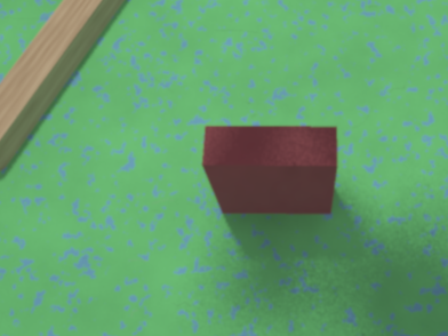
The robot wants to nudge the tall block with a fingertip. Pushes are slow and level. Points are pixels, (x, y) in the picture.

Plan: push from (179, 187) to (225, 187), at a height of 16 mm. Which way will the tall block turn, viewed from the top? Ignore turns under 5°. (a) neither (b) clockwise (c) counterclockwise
a
